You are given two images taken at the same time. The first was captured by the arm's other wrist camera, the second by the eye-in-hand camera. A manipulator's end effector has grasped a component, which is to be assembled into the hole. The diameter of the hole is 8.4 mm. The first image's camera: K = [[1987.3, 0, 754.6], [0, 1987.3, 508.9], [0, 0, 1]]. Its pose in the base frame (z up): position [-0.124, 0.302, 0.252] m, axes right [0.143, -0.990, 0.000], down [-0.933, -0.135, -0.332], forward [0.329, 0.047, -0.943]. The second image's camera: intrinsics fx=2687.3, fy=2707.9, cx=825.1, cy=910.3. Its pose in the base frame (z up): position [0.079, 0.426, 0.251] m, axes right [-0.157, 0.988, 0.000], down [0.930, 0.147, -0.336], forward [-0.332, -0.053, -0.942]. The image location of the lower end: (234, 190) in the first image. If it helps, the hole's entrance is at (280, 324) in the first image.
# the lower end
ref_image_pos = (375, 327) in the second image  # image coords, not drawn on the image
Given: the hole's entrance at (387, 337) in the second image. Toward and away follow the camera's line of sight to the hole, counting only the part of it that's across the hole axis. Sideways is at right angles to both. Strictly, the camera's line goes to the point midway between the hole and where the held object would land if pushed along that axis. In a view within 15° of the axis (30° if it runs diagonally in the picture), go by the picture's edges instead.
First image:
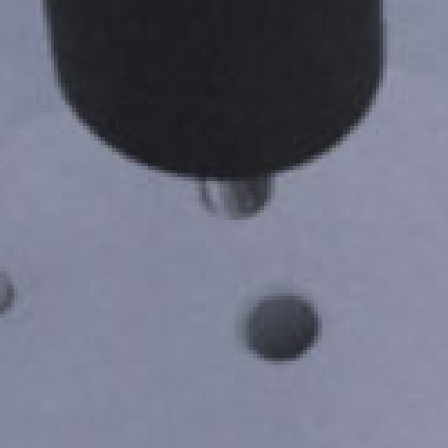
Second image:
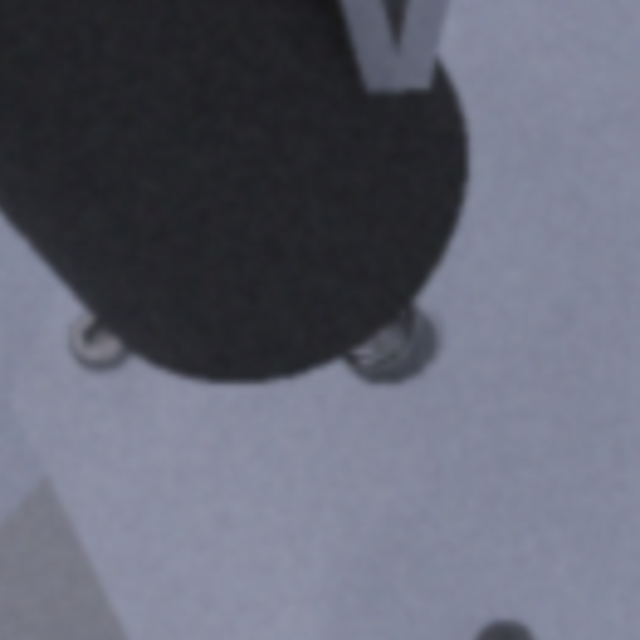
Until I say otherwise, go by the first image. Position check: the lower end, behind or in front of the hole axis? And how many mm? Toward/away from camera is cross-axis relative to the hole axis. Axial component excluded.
behind, 8.5 mm
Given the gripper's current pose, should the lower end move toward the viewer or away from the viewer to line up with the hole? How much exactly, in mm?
toward, 8.5 mm
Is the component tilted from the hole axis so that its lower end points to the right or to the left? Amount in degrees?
left, 12 deg
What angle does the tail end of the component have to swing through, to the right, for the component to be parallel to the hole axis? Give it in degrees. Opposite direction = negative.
-12
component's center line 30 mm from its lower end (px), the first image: (217, 6)
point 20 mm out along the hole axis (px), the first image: (236, 243)
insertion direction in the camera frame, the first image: [0.00, 0.33, 0.94]
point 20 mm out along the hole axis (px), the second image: (348, 202)
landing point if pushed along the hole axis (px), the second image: (404, 425)
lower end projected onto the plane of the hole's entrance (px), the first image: (268, 256)
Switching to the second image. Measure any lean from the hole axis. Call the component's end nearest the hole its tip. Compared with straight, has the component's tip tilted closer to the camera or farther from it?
Farther from the camera.
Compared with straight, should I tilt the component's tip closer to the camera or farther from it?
Closer to the camera.
